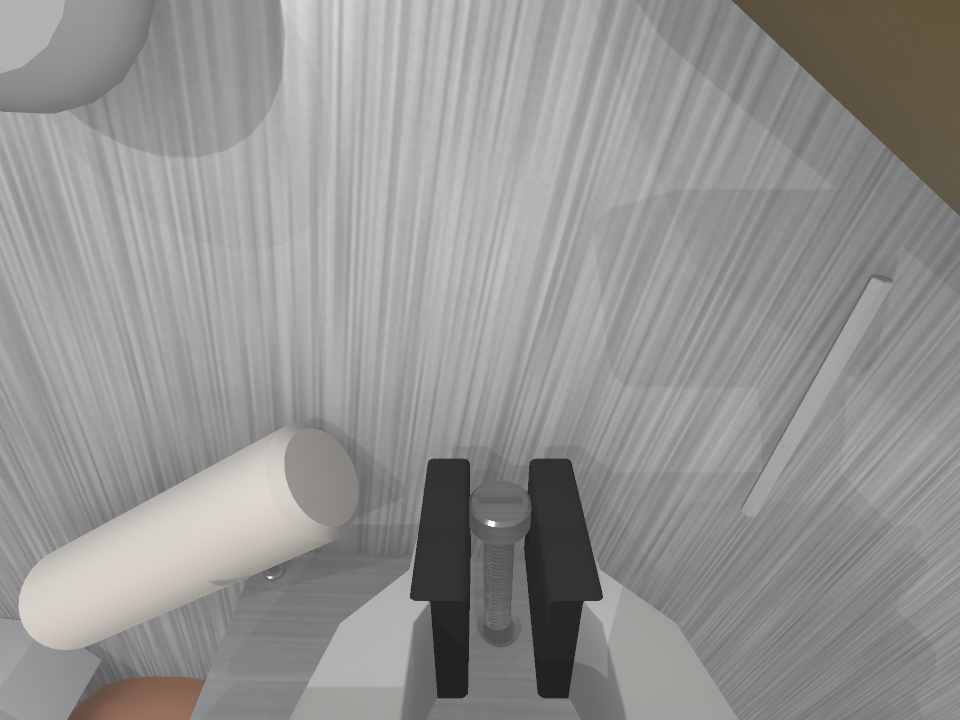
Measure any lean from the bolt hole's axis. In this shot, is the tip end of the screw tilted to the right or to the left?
It's tilted to the right.
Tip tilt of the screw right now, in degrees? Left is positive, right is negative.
-4°
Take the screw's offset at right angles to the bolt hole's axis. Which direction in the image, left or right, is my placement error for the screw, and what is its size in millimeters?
Left, 0.7 mm
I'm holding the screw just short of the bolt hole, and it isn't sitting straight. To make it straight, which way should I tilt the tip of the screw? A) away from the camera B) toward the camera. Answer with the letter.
A
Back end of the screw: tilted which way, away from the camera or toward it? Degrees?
Away from the camera, 5°
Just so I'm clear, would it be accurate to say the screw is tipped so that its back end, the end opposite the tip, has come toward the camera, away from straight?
No
